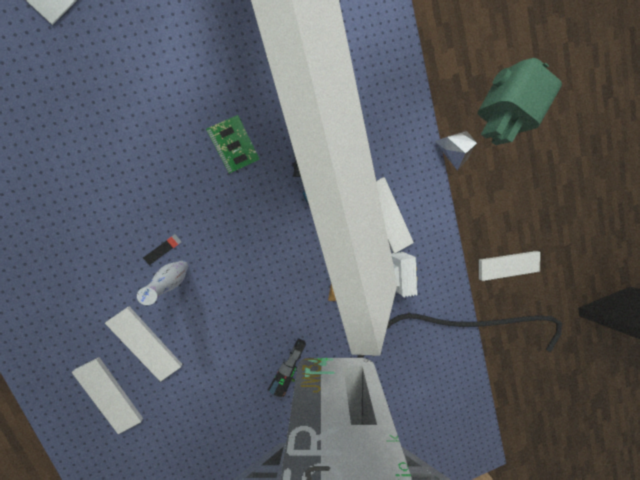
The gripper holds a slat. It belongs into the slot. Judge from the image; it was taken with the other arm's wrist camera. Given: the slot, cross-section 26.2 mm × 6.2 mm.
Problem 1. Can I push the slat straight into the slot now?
Not yet. Swing the slat's back end 13° to the right and 14° away from the viewer, pivoting on its leading end. Twist it 22° anticlockwise, as seen from its back end. Shift the slat 5 mm to the left and 13 mm away from the viewer. Then slide it straight in.

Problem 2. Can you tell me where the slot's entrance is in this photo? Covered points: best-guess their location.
x=357, y=390

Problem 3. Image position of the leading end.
x=378, y=314

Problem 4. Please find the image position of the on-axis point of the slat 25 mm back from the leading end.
x=352, y=207

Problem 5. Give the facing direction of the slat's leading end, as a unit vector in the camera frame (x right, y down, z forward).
[0.26, 0.92, 0.31]

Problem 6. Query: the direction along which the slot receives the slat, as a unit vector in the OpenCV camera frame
[0.00, 0.99, 0.11]

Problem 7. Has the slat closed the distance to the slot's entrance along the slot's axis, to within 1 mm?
no

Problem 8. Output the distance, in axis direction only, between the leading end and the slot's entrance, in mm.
27 mm

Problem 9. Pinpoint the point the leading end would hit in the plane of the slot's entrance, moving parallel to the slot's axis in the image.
x=375, y=427

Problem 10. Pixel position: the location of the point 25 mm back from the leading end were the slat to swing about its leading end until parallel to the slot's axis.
x=380, y=201

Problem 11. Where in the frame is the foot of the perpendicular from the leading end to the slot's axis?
x=359, y=296
